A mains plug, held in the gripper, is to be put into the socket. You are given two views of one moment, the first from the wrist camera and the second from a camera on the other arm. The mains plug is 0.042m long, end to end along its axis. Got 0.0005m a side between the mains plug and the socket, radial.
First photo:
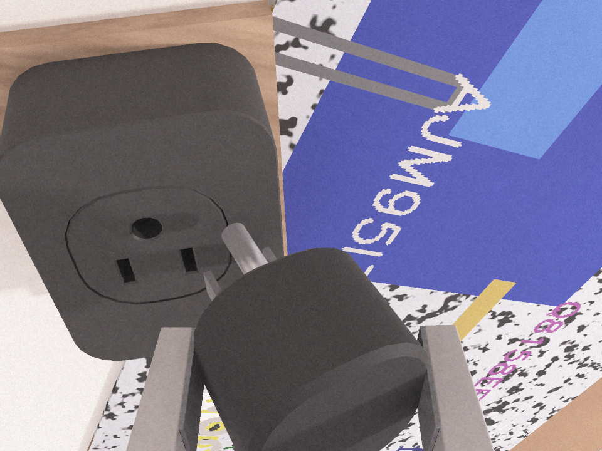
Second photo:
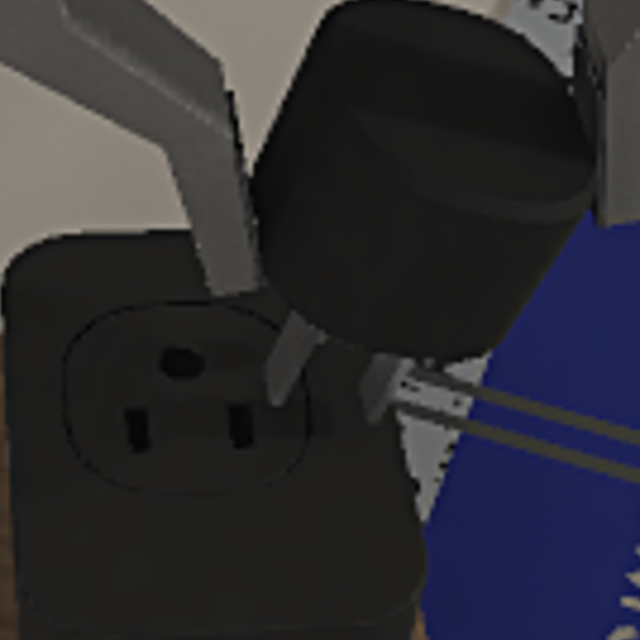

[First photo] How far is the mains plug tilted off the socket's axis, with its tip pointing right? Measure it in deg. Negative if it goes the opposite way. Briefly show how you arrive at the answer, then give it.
Tip at [234, 251]
30 mm back along its center line: [307, 369]
If it were straight, that would be at [258, 385]
The difference has a component of 50.5 px right
At about 6.01 px/mm, that's 50.5 / 6.01 = 8.4 mm
Its rear end leans asin(8.4 / 30) = 16° that way, so its tip points left
=> -16
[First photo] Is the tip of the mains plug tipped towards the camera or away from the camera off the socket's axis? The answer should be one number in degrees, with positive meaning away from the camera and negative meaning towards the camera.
1
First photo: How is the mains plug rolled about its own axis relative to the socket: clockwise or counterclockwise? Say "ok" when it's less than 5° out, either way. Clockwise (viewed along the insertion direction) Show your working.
Across its tip, its midline runs from [201, 264] to [267, 238]
Matched to the socket, that would run from [201, 265] to [267, 238]
So it's rolled about 1° clockwise
=> ok
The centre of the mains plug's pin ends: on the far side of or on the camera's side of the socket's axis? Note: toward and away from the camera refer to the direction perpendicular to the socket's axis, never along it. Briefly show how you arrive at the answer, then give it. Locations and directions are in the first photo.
The first photo: tip at [234, 251], socket at [152, 250]
The second photo: tip at [314, 366], socket at [185, 395]
Let g be the gap along the axis, d the offset away from the first photo's camera, and s the offset to the right in the first photo
s ≈ 15.8 mm
In the first photo it looks 1.3 mm out along the axis: 0.73 g + 0.68 d - 0.06 s = 1.3
In the second photo it looks 4.6 mm out along the axis: 0.68 g - 0.73 d + 0.06 s = 4.6
Solving: g = 4.1 mm, d = -1.1 mm
=> camera's side
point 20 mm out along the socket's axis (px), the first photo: [157, 333]
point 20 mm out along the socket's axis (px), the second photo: [194, 277]
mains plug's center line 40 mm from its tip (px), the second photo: [453, 112]
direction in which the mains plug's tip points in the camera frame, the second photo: [-0.30, 0.58, 0.75]
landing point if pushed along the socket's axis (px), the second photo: [311, 389]
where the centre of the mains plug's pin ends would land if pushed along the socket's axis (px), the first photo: [232, 236]
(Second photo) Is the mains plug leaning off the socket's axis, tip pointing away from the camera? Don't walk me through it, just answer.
no
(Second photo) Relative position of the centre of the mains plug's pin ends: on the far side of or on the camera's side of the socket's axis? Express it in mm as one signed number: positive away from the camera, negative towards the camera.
3.2
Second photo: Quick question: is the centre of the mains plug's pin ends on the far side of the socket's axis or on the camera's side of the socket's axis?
far side
